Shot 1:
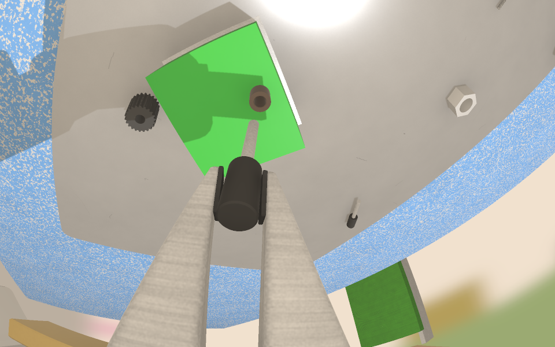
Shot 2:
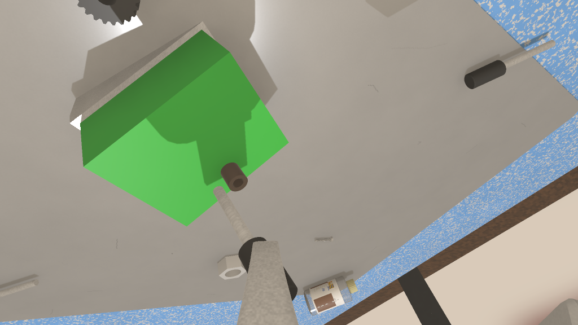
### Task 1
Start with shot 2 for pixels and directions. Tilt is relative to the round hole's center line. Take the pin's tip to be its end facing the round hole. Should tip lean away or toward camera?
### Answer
toward
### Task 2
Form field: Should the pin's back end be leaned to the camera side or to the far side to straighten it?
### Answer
The back end should be leaned 4° to the far side.
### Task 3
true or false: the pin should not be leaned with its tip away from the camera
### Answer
true
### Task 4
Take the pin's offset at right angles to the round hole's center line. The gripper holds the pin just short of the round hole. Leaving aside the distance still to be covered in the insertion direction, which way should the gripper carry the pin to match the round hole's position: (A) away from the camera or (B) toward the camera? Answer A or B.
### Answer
A
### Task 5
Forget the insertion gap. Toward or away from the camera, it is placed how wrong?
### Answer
Too much toward the camera
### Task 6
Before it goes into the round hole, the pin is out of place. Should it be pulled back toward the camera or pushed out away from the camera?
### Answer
Pushed out
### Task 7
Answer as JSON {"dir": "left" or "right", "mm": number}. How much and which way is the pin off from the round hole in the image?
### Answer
{"dir": "left", "mm": 9.7}
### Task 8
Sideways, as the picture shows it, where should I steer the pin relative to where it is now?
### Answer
Further right
